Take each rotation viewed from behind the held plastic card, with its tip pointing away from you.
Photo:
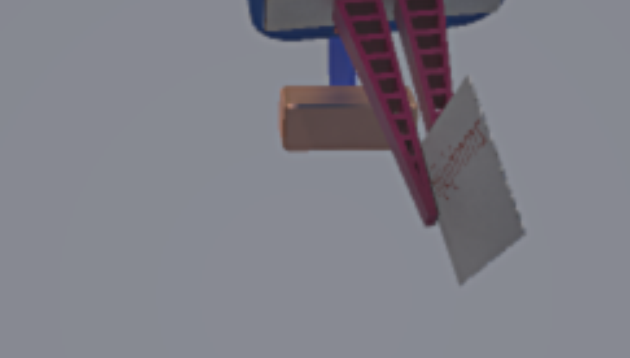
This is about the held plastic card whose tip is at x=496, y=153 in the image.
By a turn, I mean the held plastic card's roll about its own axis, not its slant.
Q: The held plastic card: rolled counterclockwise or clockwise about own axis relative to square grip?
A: Clockwise
